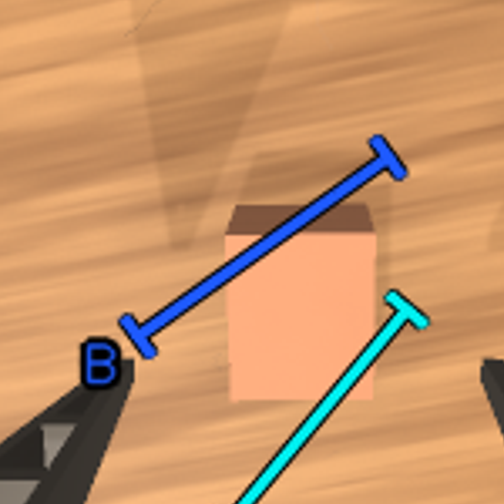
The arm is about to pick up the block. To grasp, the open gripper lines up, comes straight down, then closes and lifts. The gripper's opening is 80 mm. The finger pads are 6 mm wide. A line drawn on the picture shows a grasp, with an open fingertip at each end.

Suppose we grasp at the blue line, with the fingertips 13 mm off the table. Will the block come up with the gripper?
No.
